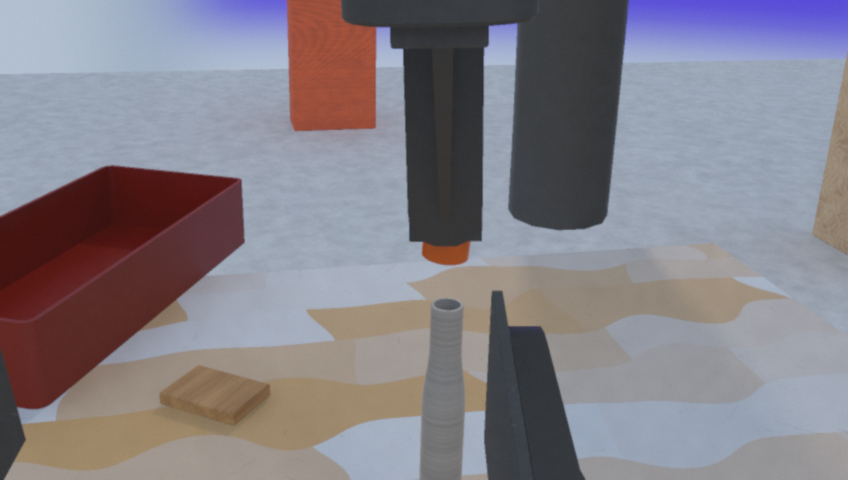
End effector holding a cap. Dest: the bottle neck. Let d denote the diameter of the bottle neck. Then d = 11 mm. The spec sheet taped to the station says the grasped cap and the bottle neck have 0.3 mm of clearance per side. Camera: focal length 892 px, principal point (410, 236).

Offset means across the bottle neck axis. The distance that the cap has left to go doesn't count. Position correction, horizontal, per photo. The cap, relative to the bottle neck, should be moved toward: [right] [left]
Right

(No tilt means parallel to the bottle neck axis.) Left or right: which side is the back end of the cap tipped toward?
Right

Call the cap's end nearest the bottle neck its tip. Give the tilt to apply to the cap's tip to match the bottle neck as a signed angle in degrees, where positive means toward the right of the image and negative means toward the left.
+5°
